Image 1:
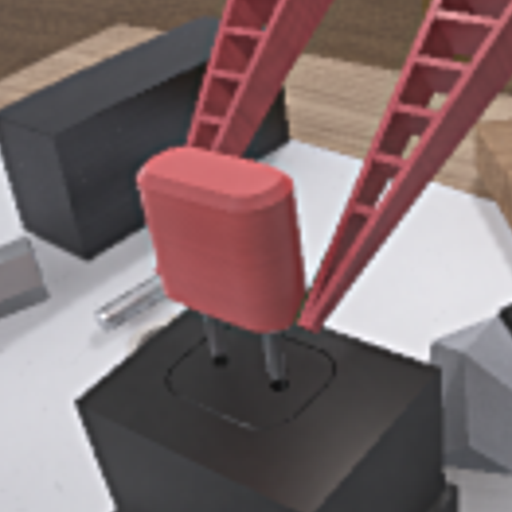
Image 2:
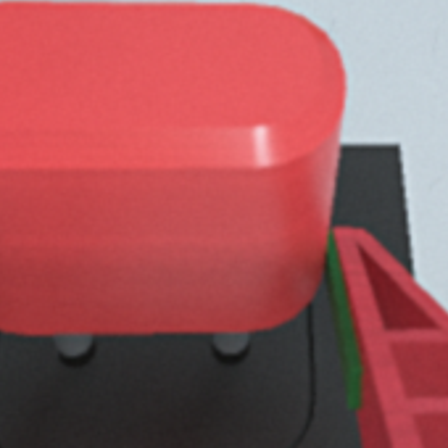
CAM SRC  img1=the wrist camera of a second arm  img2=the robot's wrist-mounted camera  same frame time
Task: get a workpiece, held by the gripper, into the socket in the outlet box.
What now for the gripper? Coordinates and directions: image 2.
It's lined up and straight, so push it straight in.
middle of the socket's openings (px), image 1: (249, 372)
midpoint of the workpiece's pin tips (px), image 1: (248, 363)
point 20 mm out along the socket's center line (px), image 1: (237, 308)
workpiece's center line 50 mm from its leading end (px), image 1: (214, 186)
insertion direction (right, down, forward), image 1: [0.03, 0.76, 0.65]
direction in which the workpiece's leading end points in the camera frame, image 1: [0.04, 0.76, 0.65]
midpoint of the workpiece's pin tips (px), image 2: (152, 339)
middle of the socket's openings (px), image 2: (153, 348)
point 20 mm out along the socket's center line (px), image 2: (144, 270)
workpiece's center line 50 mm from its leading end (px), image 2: (124, 92)
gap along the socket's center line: 3.0 mm
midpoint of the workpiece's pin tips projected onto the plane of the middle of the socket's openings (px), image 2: (154, 350)
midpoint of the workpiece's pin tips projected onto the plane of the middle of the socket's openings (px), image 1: (250, 372)
